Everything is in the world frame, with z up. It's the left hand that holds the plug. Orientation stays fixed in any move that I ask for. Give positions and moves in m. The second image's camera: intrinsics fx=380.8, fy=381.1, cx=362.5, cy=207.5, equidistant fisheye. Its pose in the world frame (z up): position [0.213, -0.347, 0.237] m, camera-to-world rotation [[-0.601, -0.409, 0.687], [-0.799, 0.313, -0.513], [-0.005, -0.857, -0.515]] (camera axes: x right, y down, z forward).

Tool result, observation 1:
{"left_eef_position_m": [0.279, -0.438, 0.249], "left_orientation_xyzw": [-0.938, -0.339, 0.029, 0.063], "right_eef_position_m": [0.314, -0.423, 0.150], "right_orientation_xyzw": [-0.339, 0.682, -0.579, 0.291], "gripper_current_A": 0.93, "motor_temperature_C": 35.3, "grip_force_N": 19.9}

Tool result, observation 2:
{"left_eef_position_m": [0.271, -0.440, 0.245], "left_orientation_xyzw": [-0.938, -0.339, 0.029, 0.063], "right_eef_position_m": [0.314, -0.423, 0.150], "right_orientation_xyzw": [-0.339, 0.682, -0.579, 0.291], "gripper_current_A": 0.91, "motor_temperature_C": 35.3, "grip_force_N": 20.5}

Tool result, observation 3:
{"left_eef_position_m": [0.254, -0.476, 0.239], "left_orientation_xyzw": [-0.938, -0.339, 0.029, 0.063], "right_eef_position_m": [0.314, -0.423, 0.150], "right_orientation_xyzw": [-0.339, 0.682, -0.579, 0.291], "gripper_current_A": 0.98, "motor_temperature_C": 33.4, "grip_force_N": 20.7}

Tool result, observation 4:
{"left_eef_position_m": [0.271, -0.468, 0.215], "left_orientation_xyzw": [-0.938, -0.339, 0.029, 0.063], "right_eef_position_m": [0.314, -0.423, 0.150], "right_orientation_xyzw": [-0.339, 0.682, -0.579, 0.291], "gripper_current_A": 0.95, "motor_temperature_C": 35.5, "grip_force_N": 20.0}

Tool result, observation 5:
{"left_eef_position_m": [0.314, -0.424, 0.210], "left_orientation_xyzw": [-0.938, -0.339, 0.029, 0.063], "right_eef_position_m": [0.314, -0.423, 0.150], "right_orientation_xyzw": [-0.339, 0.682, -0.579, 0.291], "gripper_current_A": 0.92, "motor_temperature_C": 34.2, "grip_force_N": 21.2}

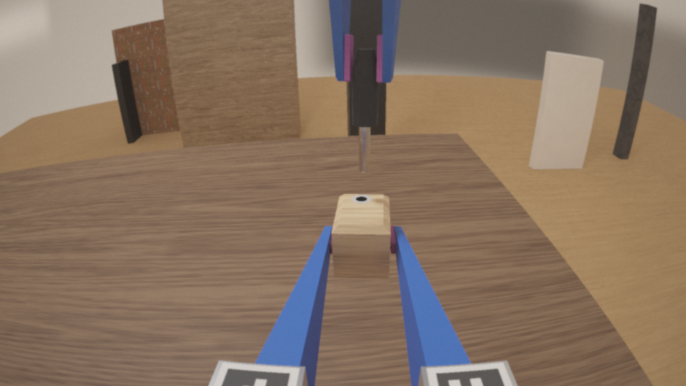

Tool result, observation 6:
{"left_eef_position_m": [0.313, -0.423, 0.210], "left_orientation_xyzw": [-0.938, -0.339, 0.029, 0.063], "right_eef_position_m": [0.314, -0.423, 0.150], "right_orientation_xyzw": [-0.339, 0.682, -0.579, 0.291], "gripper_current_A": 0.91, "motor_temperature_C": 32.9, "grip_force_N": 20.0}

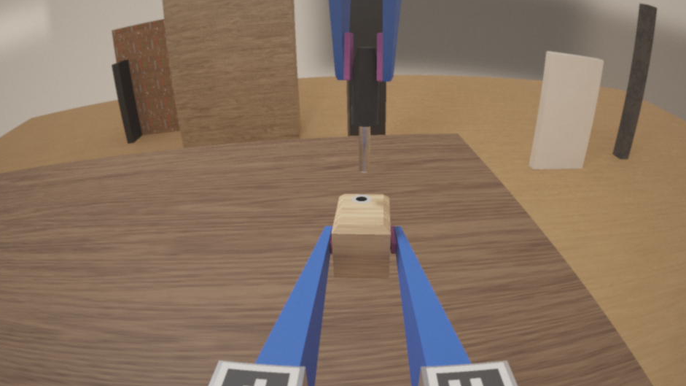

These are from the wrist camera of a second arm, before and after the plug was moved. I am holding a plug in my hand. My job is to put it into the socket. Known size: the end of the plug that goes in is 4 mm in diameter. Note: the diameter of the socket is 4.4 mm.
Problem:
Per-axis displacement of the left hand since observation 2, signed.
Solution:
[0.042, 0.017, -0.035]

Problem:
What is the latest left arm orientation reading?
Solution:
[-0.938, -0.339, 0.029, 0.063]

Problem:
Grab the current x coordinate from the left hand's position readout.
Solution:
0.313
